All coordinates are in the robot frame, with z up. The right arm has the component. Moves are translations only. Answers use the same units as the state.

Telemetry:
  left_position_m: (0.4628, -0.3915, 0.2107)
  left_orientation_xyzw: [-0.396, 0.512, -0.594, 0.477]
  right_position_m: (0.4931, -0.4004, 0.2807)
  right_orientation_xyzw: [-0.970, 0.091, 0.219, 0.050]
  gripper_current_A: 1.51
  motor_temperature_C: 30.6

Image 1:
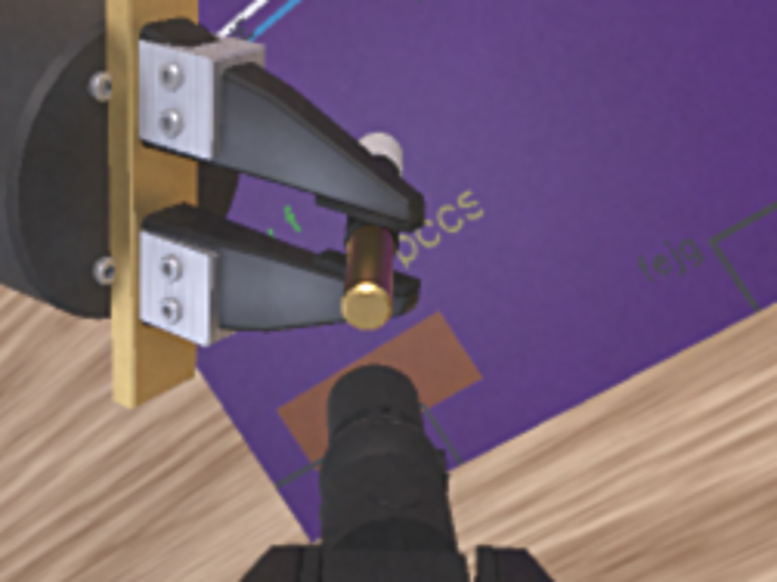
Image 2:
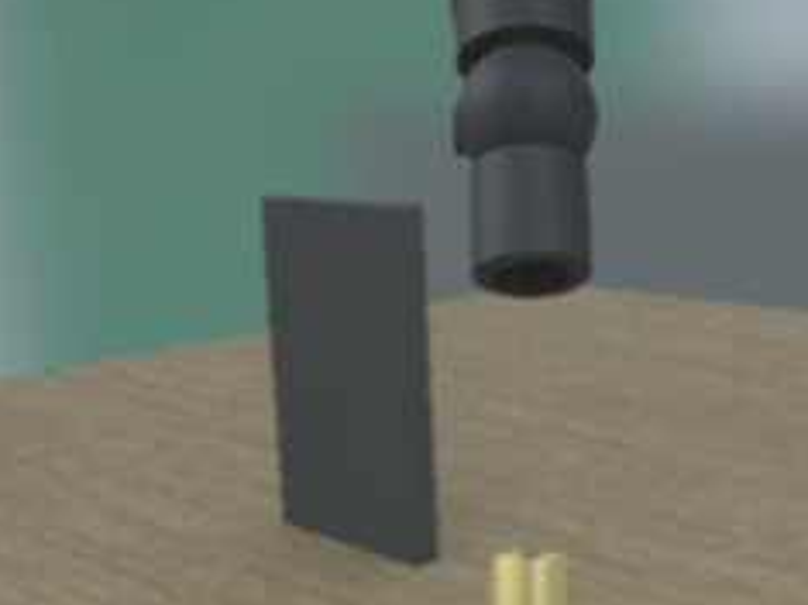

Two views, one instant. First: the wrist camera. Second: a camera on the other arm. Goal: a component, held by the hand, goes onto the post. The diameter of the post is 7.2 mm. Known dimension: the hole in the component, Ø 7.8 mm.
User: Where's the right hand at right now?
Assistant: (0.4931, -0.4004, 0.2807)
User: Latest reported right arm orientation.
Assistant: [-0.970, 0.091, 0.219, 0.050]
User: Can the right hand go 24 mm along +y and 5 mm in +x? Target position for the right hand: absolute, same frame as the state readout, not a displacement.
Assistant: (0.4981, -0.3764, 0.2807)
